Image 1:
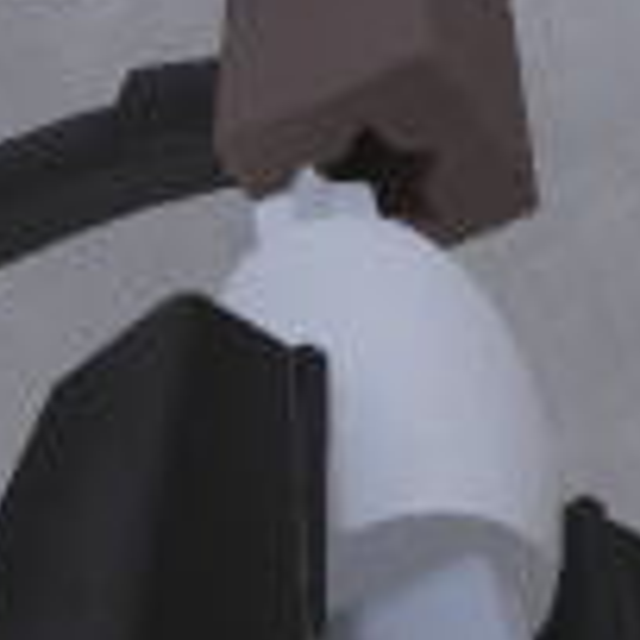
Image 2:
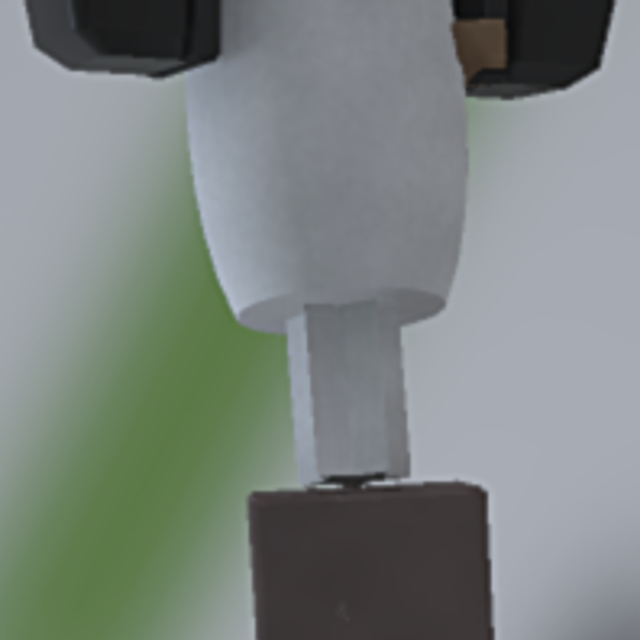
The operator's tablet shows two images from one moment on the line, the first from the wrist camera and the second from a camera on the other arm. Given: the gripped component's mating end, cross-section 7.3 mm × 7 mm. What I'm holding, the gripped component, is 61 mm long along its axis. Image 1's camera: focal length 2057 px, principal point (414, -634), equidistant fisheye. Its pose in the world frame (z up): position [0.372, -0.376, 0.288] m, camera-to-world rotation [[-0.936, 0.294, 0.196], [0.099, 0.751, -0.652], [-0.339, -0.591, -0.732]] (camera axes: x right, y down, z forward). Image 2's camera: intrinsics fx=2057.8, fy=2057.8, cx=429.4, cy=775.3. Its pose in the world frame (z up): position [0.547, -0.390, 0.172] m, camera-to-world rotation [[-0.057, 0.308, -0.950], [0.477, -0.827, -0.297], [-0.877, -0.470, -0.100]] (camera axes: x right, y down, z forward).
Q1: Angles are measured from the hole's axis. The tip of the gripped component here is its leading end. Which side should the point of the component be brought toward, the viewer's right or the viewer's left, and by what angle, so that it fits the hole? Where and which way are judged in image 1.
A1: The viewer's right, 8°
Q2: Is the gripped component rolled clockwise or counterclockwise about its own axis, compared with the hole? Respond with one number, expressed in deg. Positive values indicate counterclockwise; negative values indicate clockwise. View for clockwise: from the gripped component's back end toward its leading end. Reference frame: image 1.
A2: -4
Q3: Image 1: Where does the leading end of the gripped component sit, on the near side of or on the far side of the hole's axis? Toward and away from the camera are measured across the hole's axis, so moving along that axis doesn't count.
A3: Far side
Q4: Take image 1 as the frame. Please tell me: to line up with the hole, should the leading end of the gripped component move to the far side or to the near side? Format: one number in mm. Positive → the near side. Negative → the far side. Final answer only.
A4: 1.5
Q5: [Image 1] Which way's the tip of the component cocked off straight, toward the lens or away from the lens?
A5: Away
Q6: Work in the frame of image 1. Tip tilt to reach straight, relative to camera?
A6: 5° toward the camera.
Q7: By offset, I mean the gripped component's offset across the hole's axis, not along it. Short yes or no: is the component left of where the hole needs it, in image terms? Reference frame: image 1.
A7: Yes
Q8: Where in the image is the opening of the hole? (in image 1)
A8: (377, 181)
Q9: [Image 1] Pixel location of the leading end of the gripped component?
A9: (313, 207)
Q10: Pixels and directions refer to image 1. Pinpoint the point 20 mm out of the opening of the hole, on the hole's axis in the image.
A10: (384, 406)
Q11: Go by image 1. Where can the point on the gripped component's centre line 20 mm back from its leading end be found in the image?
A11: (362, 409)
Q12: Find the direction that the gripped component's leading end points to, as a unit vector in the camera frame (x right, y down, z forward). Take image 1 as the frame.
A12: [-0.17, -0.19, 0.97]
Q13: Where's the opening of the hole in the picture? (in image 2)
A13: (361, 489)
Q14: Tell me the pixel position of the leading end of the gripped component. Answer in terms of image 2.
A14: (354, 479)
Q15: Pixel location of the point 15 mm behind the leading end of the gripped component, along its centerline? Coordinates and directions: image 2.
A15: (336, 245)
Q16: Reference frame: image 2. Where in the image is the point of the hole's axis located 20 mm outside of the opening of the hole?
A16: (343, 176)
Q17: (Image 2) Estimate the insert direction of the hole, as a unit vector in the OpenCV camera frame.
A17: [0.05, 0.98, 0.17]
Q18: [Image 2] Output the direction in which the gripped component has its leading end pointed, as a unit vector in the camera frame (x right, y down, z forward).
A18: [0.08, 1.00, 0.01]
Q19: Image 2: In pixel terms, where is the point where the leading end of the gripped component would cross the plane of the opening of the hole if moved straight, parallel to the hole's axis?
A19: (355, 491)
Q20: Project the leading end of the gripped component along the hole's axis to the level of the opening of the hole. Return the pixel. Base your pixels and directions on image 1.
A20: (313, 200)
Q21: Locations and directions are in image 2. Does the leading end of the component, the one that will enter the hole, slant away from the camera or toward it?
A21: toward
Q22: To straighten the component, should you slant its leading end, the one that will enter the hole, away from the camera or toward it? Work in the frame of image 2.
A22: away
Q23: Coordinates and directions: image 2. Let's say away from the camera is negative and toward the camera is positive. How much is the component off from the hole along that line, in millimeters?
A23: +4.2 mm
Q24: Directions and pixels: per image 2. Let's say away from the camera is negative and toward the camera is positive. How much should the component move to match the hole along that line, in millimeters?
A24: -4.2 mm
